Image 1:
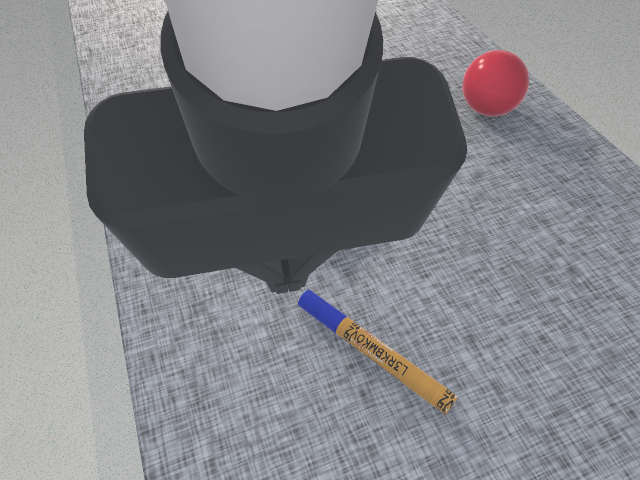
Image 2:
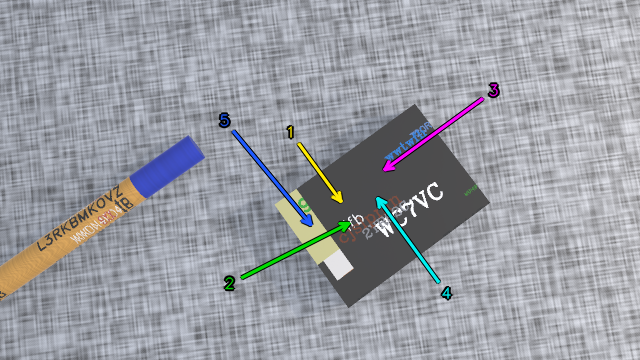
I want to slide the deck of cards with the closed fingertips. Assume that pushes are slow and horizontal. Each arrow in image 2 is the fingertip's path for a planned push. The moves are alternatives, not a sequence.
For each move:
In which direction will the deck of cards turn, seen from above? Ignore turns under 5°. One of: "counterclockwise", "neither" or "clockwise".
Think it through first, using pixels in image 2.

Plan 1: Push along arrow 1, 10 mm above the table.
Center of mass: [380, 204]
Path: [299, 144] to [340, 201]
Looking along the push, its line passes 17 mm right of the center of mass.
Pushing on the right turns it counterclockwise.
Answer: counterclockwise

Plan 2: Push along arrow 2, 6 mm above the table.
Center of mass: [380, 204]
Path: [242, 277] to [348, 223]
Looking along the push, its line passes 1 mm right of the center of mass.
That leaves almost no lever to turn it.
Answer: neither
